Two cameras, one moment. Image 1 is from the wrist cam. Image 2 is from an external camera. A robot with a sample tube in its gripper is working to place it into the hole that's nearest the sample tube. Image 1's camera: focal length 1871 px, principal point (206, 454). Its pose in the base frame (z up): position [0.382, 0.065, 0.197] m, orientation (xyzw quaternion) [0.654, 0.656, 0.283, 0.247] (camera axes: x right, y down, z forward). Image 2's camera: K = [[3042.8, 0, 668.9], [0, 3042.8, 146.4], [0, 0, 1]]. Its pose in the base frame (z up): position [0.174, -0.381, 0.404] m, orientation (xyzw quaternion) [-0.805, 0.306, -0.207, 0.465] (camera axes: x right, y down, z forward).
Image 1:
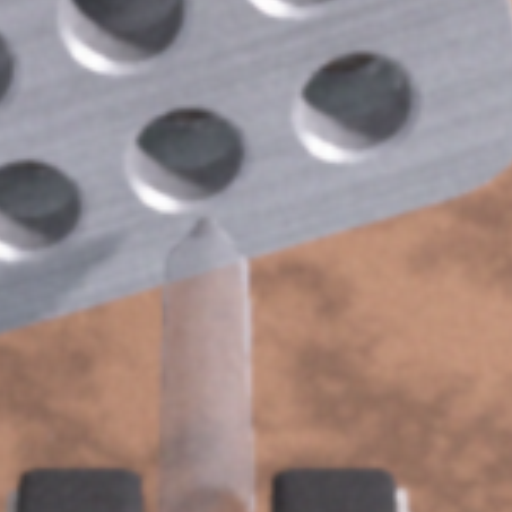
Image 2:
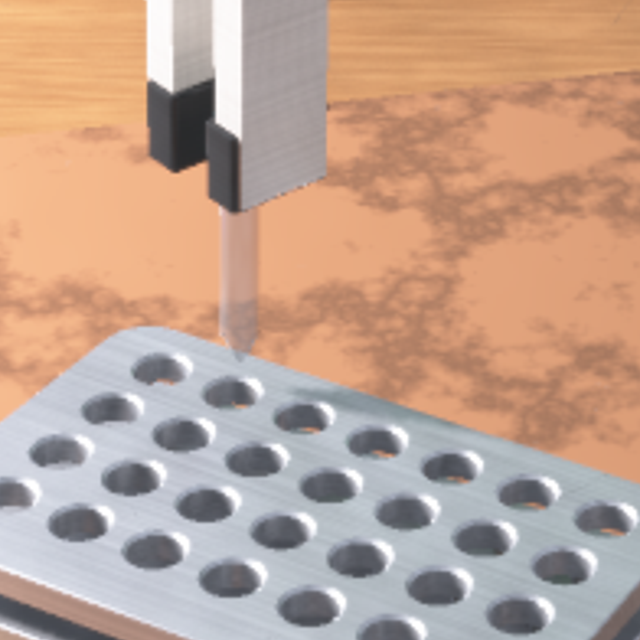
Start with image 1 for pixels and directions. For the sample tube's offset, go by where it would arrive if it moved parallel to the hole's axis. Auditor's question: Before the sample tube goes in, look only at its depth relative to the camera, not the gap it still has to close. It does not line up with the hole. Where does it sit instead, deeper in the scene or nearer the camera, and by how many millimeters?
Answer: Deeper in the scene, 4 mm

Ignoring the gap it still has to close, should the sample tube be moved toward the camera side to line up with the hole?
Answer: Yes

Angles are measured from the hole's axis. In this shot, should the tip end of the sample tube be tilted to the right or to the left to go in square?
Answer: It should be tilted to the left.

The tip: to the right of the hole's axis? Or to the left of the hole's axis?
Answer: Right

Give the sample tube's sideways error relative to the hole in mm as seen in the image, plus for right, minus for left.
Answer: +1 mm

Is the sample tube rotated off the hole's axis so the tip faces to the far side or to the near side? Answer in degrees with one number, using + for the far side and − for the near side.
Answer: 1

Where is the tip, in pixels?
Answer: (205, 225)

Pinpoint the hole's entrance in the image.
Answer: (188, 160)

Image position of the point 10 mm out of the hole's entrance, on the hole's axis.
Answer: (191, 218)

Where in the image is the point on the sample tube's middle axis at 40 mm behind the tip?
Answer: (205, 498)

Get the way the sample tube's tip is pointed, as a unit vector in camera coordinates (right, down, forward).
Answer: [0.00, -0.68, 0.73]

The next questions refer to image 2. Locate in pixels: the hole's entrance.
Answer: (231, 392)

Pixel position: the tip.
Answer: (240, 359)

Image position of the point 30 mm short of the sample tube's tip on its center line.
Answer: (239, 243)

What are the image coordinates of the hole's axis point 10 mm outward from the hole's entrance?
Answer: (230, 353)

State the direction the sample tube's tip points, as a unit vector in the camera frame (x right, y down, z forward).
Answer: [-0.07, 0.85, 0.52]

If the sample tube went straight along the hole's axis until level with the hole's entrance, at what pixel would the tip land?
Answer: (240, 383)

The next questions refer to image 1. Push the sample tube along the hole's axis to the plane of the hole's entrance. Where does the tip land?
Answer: (203, 188)

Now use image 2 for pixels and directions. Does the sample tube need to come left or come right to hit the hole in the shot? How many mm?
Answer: Left, 2 mm

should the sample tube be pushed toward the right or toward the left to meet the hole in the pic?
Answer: toward the left
